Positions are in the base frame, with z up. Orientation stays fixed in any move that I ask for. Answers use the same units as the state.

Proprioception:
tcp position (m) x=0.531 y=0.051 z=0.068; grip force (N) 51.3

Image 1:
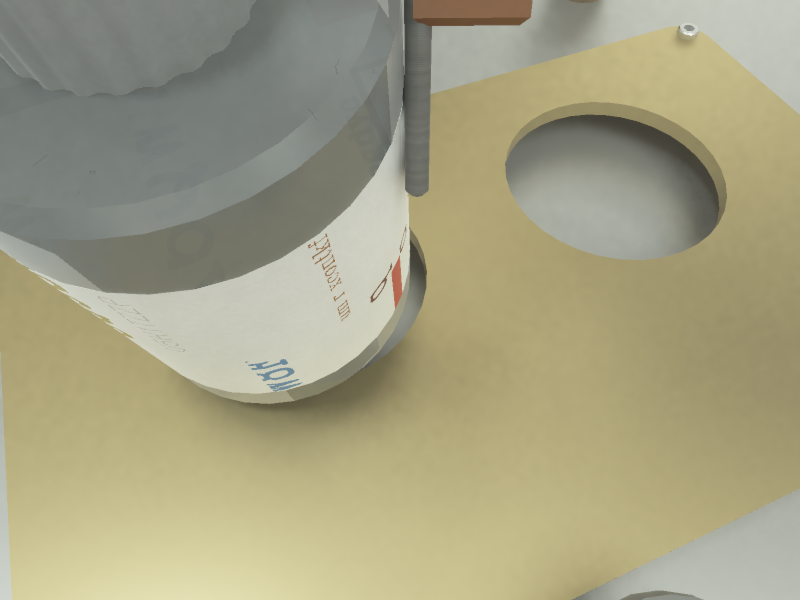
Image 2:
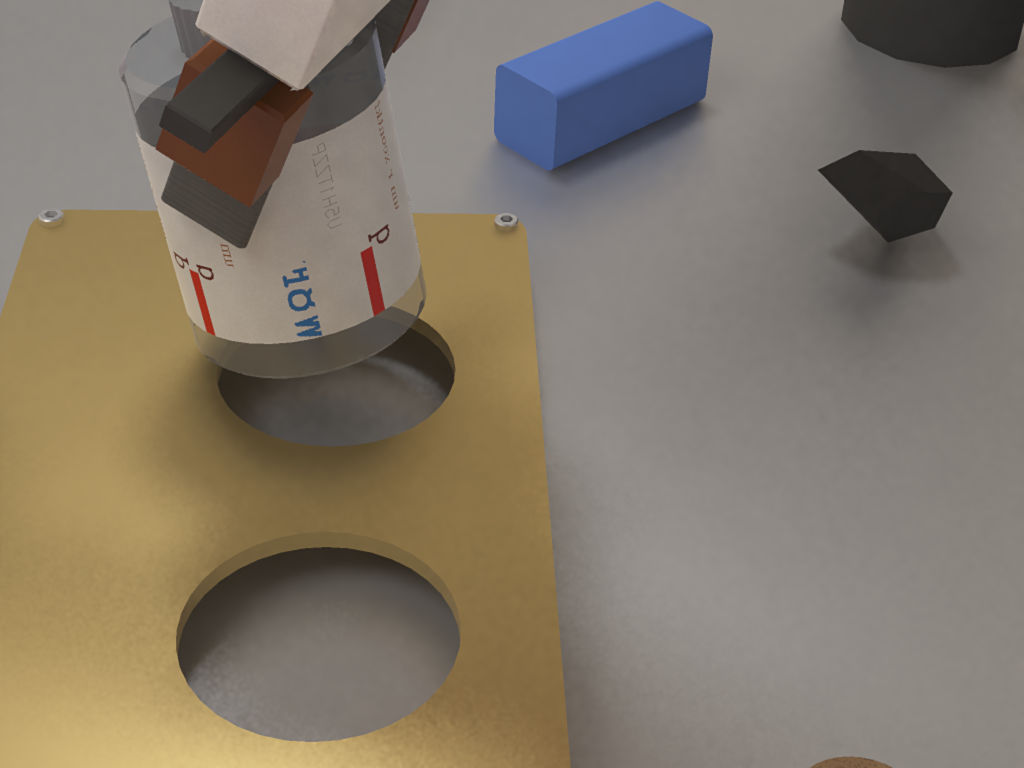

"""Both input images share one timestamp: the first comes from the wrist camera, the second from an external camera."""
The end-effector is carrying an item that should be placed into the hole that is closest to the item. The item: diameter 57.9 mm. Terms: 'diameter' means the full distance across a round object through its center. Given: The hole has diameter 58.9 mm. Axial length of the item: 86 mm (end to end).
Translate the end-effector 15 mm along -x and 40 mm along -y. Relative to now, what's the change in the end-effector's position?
x=-0.015 y=-0.040 z=0.000
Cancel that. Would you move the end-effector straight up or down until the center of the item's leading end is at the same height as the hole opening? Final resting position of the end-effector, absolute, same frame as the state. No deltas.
x=0.531 y=0.051 z=0.057
